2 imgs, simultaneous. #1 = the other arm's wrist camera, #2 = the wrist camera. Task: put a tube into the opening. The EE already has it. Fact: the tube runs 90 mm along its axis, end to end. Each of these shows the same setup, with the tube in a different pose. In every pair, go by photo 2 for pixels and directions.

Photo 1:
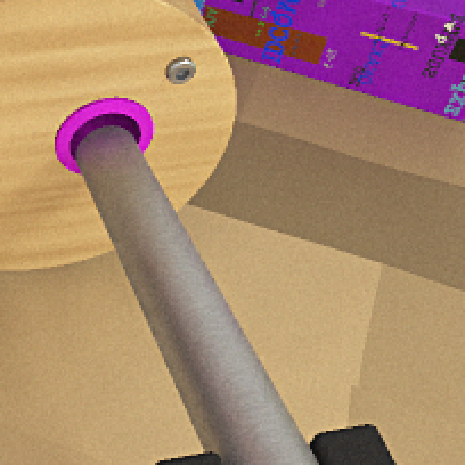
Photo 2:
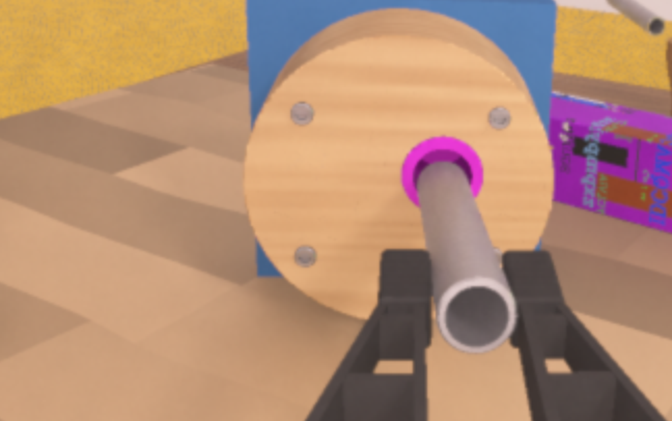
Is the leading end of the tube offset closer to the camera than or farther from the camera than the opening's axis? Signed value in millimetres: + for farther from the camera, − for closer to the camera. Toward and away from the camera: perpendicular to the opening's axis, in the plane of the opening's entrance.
1.8
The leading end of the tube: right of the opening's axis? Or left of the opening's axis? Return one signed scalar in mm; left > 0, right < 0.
0.2

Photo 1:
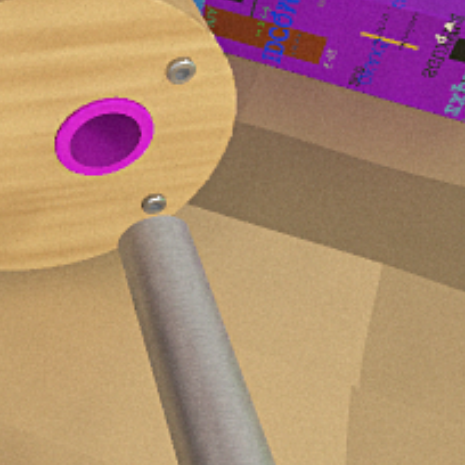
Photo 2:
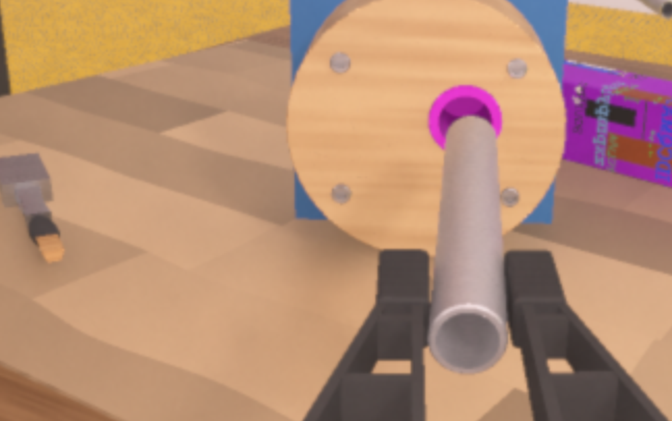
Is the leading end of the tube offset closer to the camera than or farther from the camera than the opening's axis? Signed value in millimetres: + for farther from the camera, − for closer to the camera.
-4.6
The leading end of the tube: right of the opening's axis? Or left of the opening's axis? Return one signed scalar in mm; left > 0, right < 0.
-0.9

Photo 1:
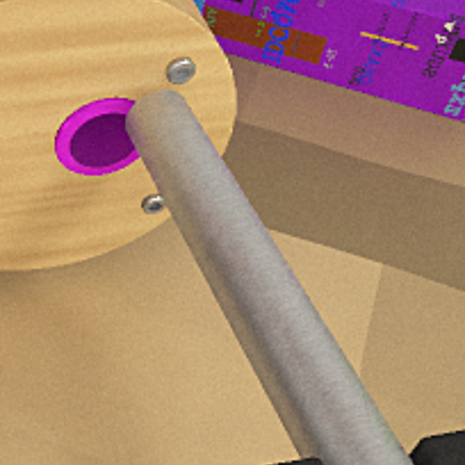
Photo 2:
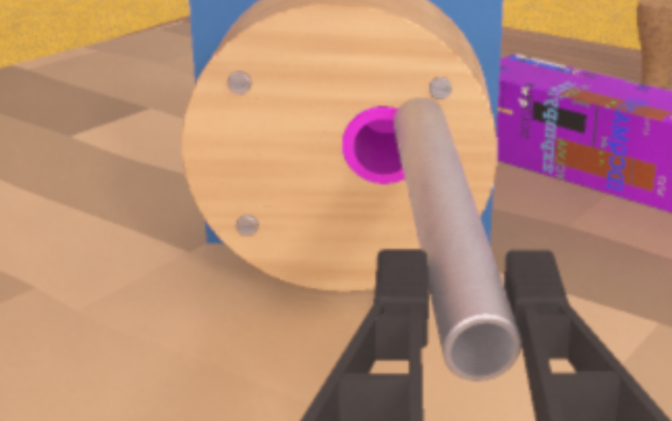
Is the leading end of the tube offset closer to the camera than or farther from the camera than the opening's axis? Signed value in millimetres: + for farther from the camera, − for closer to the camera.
-7.5
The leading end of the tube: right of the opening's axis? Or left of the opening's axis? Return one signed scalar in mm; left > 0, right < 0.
-8.0

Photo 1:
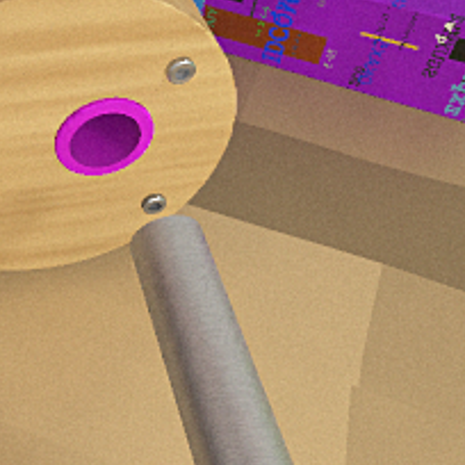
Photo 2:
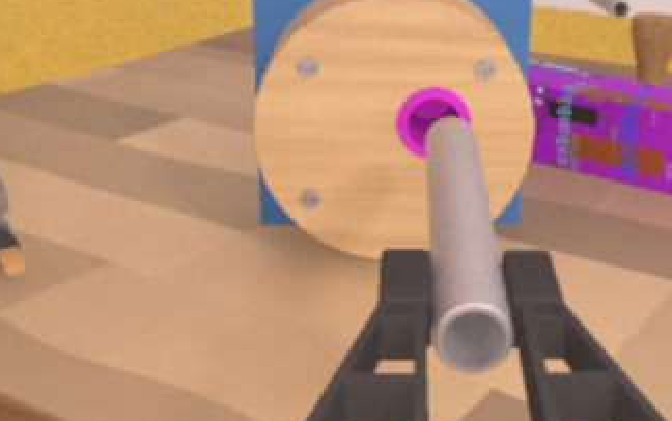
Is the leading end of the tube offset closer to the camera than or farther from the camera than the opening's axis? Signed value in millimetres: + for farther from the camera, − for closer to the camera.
-4.7
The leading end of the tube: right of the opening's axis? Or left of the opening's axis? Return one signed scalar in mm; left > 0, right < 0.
-3.1
